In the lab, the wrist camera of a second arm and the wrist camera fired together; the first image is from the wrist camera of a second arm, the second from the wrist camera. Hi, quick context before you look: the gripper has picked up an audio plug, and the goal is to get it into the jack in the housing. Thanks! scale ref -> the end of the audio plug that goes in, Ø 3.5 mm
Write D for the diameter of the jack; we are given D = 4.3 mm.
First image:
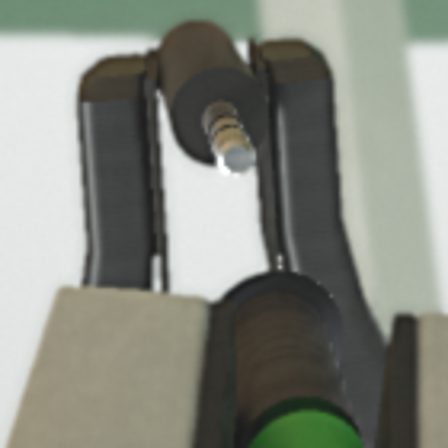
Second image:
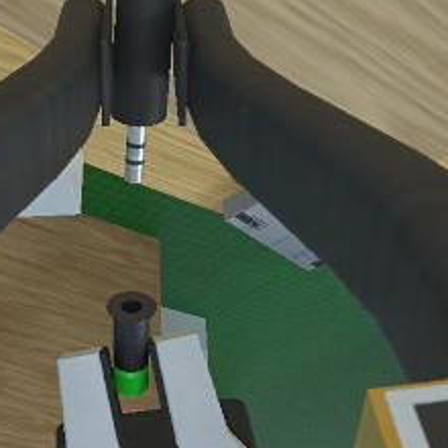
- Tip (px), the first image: (237, 159)
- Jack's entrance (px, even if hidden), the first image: (273, 341)
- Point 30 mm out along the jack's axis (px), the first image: (238, 191)
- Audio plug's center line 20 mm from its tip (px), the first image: (213, 102)
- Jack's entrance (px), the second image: (131, 306)
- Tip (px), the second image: (133, 180)
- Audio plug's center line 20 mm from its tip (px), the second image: (140, 83)
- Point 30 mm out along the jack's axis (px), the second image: (133, 178)
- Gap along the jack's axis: 27.4 mm
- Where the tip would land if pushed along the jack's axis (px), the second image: (132, 294)
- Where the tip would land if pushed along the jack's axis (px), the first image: (268, 286)
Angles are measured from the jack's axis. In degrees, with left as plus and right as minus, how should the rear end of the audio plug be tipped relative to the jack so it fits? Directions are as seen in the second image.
+2.7°
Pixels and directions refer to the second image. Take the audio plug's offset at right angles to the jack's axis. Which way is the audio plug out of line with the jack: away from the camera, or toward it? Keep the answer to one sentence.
It is out of line away from the camera.
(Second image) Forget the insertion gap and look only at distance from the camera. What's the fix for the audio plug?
Move it toward the camera.
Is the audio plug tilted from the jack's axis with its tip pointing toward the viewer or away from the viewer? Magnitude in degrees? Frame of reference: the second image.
Away, 0.8°
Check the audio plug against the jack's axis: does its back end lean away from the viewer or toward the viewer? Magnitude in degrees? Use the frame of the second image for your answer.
Toward, 0.8°
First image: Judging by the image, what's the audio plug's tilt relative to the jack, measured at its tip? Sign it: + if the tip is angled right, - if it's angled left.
2.8°
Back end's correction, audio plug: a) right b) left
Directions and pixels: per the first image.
a
